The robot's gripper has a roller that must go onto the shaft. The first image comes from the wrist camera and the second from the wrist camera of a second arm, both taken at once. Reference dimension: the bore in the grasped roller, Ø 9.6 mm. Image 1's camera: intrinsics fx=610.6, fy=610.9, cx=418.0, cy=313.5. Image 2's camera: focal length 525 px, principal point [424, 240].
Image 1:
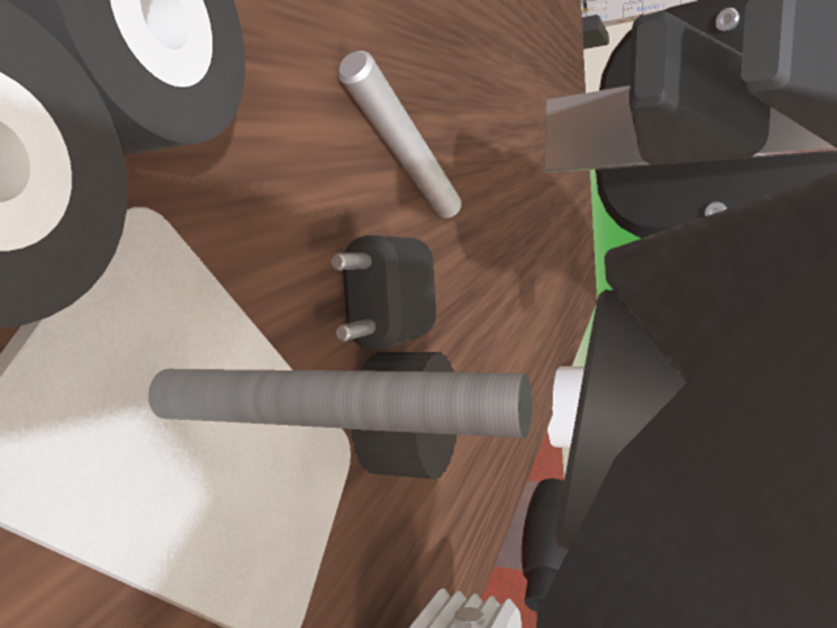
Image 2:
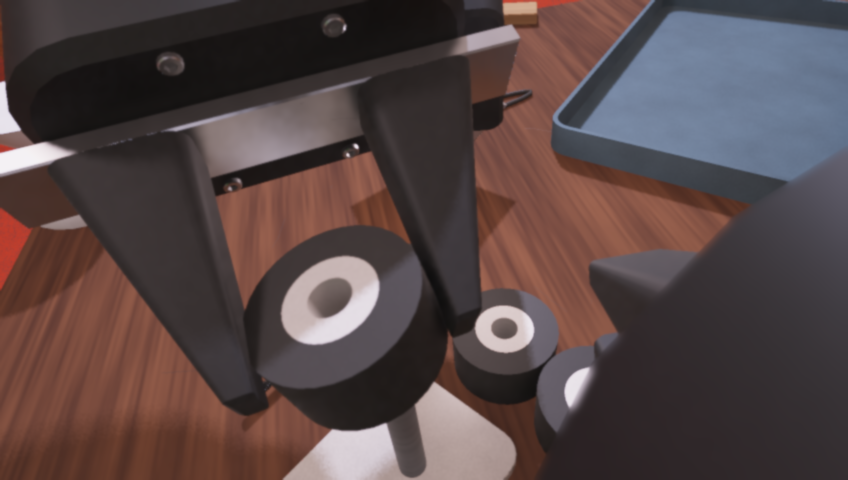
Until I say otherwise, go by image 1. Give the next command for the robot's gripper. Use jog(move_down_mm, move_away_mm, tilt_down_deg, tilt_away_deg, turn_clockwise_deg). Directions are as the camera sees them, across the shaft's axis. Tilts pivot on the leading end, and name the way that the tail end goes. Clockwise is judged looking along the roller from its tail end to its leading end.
jog(-1.0, -6.2, -10, -7, 0)
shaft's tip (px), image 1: [525, 405]
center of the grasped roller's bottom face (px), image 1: [577, 414]
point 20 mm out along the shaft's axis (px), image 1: [677, 410]
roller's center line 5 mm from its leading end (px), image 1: [612, 421]
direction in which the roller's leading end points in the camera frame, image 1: [-0.94, -0.17, 0.29]
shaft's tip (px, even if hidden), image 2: [383, 343]
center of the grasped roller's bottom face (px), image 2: [367, 349]
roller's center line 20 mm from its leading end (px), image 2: [330, 298]
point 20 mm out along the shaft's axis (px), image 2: [369, 288]
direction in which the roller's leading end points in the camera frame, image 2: [0.28, 0.64, 0.71]
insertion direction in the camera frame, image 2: [0.09, 0.72, 0.68]
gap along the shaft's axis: 6.5 mm
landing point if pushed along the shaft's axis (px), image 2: [371, 365]
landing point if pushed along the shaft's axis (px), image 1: [534, 412]
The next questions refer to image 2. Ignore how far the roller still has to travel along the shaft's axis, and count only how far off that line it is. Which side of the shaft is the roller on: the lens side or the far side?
the lens side
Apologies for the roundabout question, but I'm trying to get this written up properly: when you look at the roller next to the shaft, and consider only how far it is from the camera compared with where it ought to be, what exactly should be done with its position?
Move it farther from the camera
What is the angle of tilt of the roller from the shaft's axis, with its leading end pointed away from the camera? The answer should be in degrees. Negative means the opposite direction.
1
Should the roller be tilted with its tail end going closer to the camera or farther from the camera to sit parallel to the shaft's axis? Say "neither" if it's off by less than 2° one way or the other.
neither
